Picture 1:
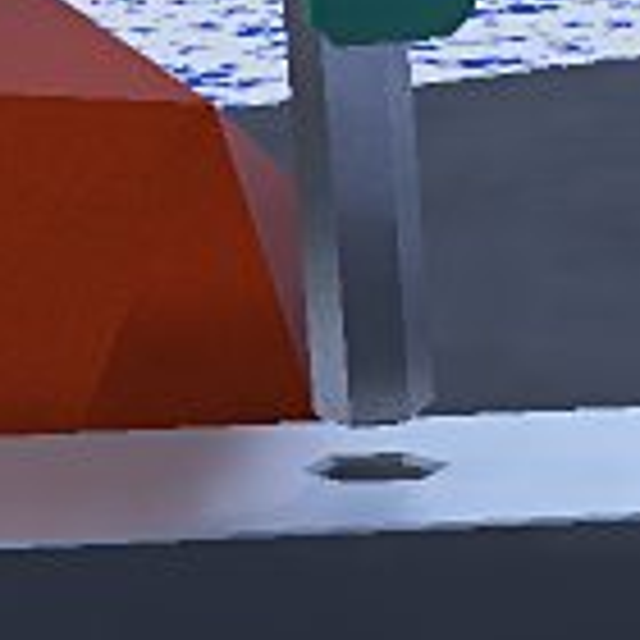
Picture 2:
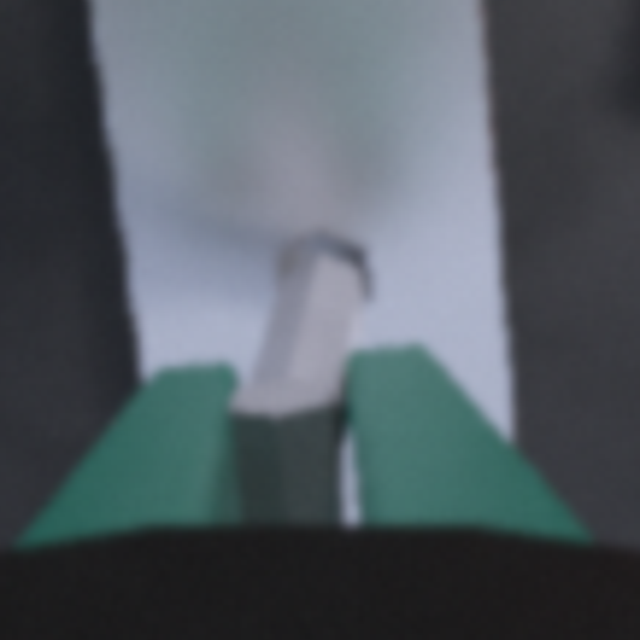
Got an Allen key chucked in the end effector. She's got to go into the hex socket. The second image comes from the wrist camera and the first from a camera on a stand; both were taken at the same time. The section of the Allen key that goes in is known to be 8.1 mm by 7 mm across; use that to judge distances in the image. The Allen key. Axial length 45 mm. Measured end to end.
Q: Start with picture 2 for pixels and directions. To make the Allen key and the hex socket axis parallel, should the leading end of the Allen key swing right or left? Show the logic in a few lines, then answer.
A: Leading end at [324, 293]
30 mm back along its center line: [299, 401]
If it were straight, that would be at [333, 424]
The difference has a component of 32.9 px left
At about 13.35 px/mm, that's 32.9 / 13.35 = 2.5 mm
Its rear end leans asin(2.5 / 30) = 5° that way, so its leading end points right
=> left
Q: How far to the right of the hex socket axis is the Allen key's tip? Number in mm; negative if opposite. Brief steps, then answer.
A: Leading end at [324, 293], hex socket at [323, 280]
Gap along the axis ≈ 3.7 mm
Pushed straight in, it lands at [323, 280]
Its miss has a component of 0.2 px right
Scale that way ≈ 10.96 px/mm
Offset = 0.2 / 10.96 = 0.0 mm
=> 0.0
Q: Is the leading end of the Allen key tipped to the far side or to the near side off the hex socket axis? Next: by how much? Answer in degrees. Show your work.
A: If it were straight, the Allen key would be seen about 19° from end-on
It's seen about 16° from end-on
Its rear end leans 19 - 16 = 3° to the near side, so its leading end points to the far side
=> 3° to the far side
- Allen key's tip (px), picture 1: [374, 413]
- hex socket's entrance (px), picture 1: [375, 467]
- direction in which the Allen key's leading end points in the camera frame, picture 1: [0.10, 0.93, 0.36]
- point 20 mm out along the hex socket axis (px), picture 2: [328, 358]
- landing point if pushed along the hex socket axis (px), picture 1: [375, 467]
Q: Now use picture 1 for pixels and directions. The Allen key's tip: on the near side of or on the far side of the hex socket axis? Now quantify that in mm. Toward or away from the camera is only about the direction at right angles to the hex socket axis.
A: 0.0 mm
